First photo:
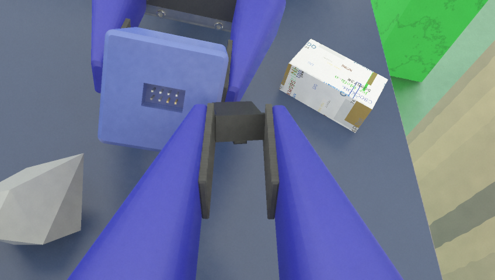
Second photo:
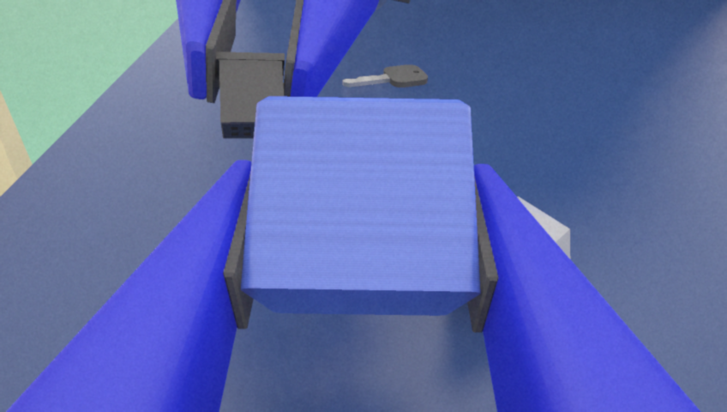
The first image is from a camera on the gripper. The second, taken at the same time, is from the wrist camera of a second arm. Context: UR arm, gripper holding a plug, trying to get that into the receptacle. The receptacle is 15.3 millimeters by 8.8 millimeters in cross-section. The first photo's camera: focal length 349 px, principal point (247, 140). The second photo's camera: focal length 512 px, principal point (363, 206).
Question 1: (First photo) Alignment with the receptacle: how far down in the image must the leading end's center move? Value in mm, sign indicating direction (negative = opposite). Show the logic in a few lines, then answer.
Leading end at (231, 112), receptacle at (163, 98)
Gap along the axis ≈ 1.5 mm
Pushed straight in, it lands at (231, 111)
Its miss has a component of 14.7 px down in the image
Scale that way ≈ 2.59 px/mm
Offset = 14.7 / 2.59 = 5.7 mm
Answer: -5.7

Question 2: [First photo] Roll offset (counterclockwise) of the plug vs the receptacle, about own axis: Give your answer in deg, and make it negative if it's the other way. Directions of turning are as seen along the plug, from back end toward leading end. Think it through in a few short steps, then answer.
Across its leading end, its midline runs from (211, 113) to (251, 111)
Matched to the receptacle, that would run from (212, 109) to (250, 115)
So it's rolled about 11° counterclockwise
Answer: +11

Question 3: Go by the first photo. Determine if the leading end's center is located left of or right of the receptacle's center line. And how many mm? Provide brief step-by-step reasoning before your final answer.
Leading end at (231, 112), receptacle at (163, 98)
Gap along the axis ≈ 1.5 mm
Pushed straight in, it lands at (231, 111)
Its miss has a component of 67.6 px right
Scale that way ≈ 2.67 px/mm
Offset = 67.6 / 2.67 = 25.3 mm
Answer: Right, 25.3 mm

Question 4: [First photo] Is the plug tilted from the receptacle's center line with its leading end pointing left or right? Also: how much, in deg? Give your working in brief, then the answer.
Leading end at (231, 112)
10 mm back along its center line: (236, 120)
If it were straight, that would be at (232, 119)
The difference has a component of 3.3 px right
At about 2.84 px/mm, that's 3.3 / 2.84 = 1.2 mm
Its back end leans asin(1.2 / 10) = 7° that way, so its leading end points left
Answer: Left, 7°

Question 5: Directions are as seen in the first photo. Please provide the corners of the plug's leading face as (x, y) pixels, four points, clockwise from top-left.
(211, 102), (251, 100), (250, 122), (212, 124)

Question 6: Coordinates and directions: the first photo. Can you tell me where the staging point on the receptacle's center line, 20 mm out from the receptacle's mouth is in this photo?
(154, 111)

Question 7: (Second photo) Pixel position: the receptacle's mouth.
(360, 137)

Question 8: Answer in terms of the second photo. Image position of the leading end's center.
(253, 131)

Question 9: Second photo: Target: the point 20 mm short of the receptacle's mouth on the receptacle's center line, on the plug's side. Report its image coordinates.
(361, 65)

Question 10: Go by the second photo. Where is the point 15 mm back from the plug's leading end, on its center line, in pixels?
(251, 77)

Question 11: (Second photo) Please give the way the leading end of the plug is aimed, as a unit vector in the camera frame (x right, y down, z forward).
[0.10, 0.95, -0.30]

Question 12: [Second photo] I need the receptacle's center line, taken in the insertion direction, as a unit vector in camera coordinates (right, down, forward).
[-0.01, 0.95, -0.30]

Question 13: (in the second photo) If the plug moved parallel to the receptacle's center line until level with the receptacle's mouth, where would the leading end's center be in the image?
(253, 136)

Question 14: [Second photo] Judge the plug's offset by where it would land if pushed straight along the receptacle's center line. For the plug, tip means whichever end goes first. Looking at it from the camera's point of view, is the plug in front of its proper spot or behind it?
behind

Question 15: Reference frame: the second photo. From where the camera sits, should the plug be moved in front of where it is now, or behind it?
in front
